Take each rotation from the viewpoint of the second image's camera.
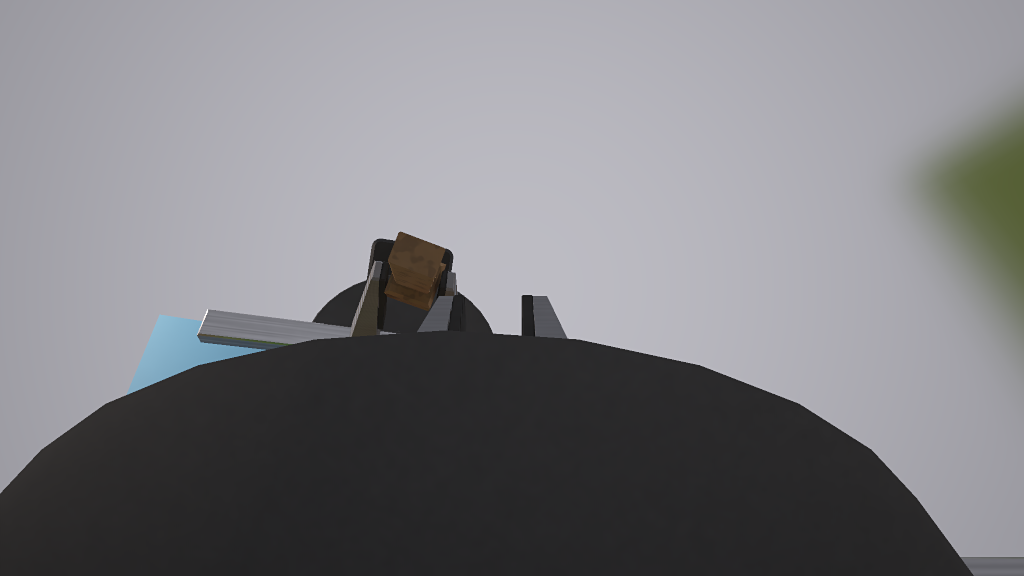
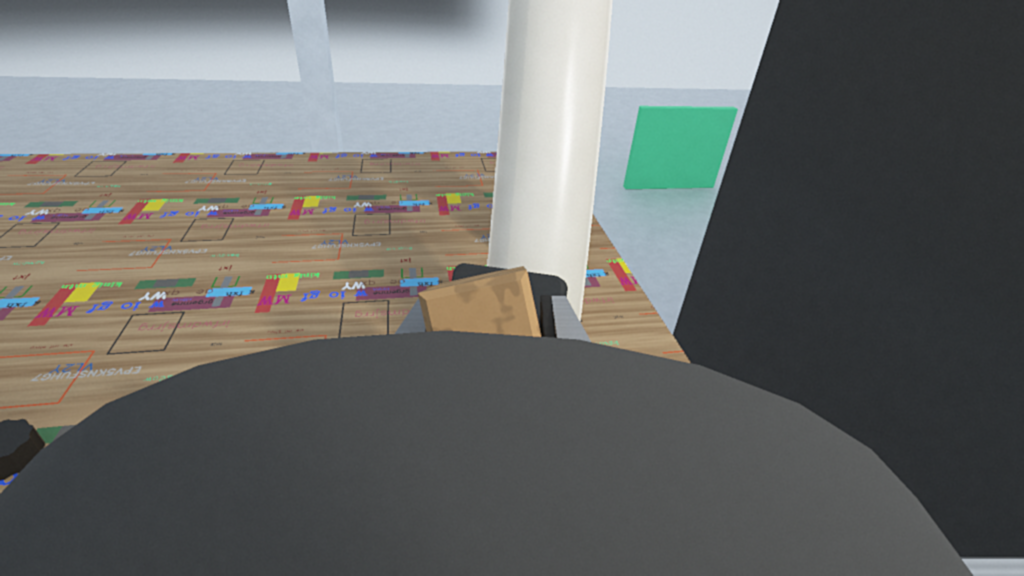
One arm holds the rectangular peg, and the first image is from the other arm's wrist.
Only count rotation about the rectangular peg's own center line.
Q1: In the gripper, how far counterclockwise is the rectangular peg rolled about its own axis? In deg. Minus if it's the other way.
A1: 12
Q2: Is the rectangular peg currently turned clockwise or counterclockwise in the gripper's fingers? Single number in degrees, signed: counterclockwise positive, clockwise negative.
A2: 12
